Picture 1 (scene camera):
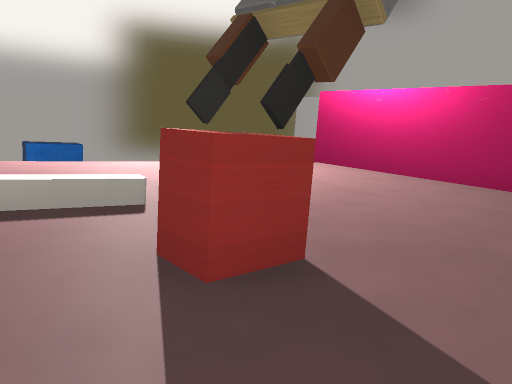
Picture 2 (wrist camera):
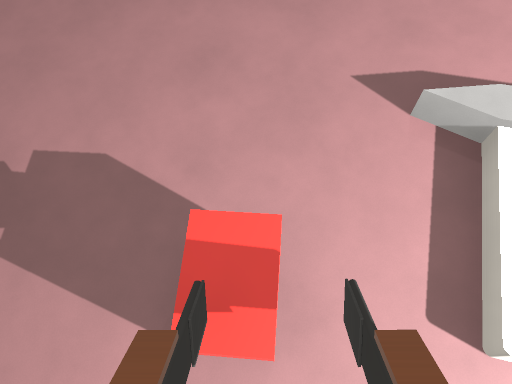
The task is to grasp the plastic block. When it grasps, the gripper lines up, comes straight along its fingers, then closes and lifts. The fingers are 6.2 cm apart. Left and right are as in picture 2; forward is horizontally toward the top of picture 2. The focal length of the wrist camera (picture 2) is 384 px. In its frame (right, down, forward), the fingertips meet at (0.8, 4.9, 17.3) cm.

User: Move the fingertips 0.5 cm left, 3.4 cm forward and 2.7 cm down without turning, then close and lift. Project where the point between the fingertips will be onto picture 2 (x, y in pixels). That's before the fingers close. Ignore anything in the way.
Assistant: (264, 244)

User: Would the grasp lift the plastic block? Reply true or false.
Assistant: false
